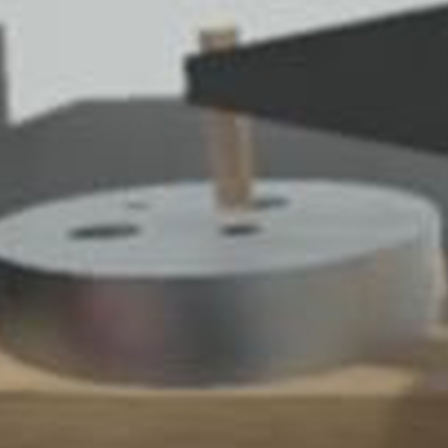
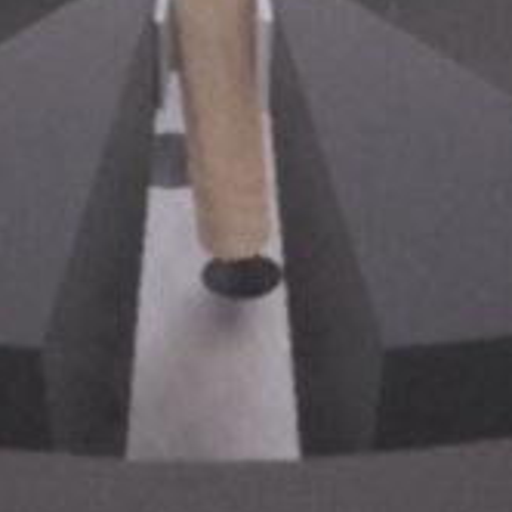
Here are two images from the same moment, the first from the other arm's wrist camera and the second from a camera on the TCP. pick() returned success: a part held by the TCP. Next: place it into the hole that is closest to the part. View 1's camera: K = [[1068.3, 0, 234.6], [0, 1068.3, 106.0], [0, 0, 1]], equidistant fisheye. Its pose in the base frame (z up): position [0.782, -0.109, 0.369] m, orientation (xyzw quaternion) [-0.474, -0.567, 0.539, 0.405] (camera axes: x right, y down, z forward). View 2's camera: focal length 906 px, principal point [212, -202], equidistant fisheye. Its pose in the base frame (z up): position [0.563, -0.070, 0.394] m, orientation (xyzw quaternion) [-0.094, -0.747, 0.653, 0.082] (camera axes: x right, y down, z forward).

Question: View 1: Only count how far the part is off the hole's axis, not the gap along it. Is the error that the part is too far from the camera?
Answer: No
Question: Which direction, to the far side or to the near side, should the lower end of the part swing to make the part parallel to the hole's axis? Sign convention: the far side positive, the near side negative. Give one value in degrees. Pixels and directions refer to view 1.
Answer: -5
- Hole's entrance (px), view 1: [239, 229]
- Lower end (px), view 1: [235, 206]
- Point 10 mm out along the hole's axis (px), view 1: [237, 189]
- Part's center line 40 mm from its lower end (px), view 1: [219, 42]
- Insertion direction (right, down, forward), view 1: [0.05, 0.99, 0.09]
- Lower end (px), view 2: [235, 239]
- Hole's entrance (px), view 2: [242, 274]
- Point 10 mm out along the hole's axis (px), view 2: [243, 216]
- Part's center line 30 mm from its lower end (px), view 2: [214, 38]
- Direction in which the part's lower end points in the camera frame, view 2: [0.09, 0.99, 0.13]
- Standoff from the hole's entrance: 6 mm
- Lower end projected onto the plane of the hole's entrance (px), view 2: [234, 274]
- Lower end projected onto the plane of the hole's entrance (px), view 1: [236, 230]
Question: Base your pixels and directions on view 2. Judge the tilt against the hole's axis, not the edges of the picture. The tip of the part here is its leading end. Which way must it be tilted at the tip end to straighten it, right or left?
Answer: left
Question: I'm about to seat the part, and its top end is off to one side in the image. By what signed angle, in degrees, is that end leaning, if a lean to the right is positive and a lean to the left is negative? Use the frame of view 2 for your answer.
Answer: -5°
